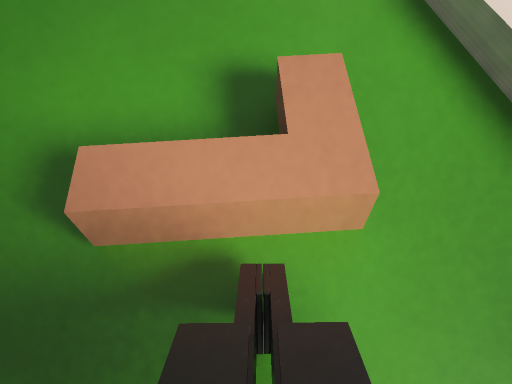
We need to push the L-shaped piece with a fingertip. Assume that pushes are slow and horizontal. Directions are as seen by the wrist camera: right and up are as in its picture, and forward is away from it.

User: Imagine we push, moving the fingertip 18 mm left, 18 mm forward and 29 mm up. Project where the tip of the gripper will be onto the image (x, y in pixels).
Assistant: [207, 191]

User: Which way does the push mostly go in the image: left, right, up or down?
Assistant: up

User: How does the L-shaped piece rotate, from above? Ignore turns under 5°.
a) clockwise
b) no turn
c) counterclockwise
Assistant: a

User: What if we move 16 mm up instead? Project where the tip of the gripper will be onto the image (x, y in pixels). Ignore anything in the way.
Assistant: [262, 234]

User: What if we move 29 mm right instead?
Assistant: [364, 290]

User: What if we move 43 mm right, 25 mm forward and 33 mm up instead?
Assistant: [382, 179]

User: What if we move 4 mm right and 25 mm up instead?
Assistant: [277, 204]

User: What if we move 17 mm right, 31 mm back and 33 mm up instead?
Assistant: [345, 170]
